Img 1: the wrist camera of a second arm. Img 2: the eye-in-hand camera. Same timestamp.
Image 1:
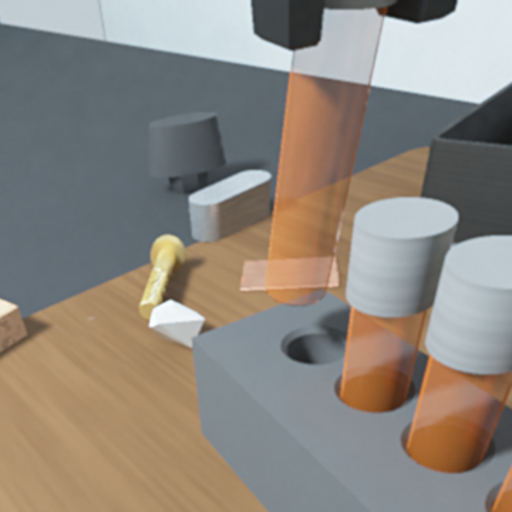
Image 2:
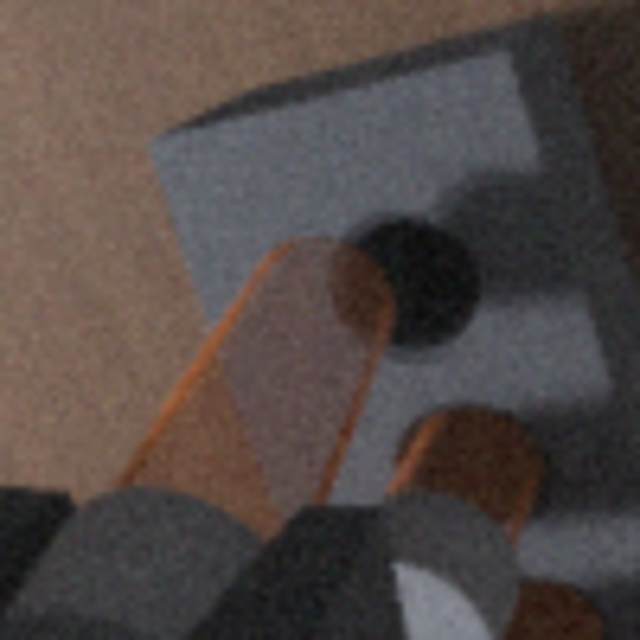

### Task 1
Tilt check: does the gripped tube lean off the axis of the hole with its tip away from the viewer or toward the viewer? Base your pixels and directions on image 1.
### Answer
Away
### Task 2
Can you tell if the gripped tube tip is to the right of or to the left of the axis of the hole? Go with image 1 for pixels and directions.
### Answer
Left
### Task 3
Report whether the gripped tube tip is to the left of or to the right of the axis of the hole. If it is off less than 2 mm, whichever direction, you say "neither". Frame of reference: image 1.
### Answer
Left
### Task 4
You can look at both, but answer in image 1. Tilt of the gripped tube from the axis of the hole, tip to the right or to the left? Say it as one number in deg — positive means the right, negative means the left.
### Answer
-6
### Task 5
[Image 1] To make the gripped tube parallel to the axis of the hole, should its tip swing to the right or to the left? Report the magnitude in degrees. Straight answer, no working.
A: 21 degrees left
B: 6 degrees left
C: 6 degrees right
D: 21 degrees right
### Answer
C
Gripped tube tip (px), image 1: (295, 291)
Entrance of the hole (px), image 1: (316, 344)
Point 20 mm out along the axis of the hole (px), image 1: (322, 269)
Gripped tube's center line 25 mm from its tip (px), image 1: (313, 180)
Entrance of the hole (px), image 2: (408, 289)
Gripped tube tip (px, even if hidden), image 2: (324, 300)
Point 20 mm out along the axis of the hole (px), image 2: (361, 350)
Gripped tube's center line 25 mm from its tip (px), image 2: (267, 412)
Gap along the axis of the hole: 14 mm
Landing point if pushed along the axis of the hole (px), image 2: (361, 261)
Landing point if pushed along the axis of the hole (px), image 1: (292, 342)
